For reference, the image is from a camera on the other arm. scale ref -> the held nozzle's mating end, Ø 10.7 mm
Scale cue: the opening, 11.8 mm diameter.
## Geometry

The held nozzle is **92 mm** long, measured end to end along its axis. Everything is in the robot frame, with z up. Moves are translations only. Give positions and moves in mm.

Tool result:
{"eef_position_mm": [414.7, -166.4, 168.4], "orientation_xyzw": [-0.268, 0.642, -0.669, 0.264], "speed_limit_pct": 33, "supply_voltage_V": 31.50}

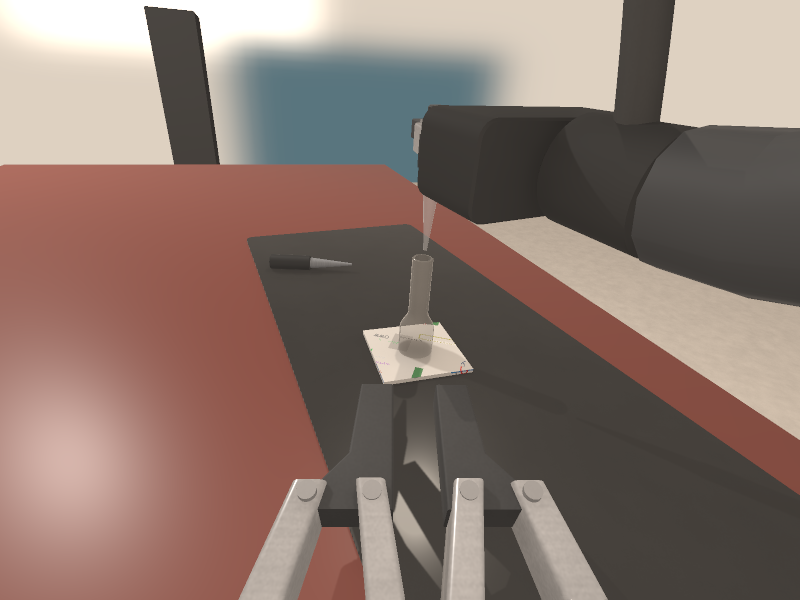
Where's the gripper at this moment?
[414.7, -166.4, 168.4]
